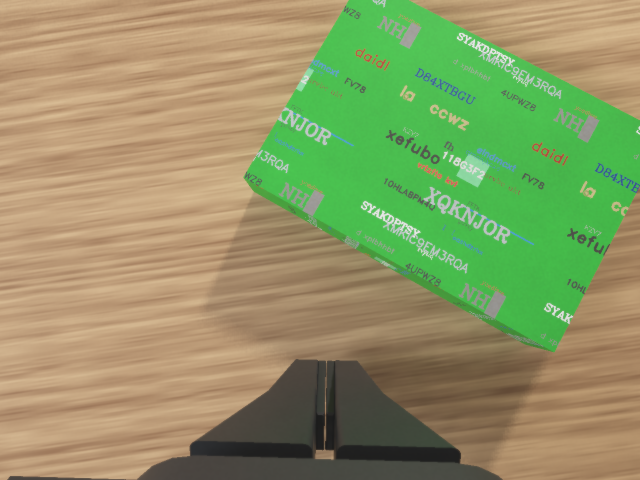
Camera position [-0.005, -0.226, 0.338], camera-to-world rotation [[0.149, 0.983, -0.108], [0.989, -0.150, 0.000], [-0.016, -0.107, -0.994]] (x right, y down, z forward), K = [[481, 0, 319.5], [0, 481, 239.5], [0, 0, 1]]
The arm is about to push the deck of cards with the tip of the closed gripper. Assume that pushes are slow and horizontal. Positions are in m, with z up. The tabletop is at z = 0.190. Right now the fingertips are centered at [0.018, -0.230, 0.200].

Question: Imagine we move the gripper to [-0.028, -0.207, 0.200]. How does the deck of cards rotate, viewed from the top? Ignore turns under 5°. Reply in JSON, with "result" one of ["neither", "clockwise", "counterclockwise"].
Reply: {"result": "clockwise"}

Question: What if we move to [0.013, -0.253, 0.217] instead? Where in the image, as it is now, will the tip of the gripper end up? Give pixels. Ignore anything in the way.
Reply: [230, 381]

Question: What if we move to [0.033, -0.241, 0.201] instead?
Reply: [293, 438]

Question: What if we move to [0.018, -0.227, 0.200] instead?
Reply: [335, 375]
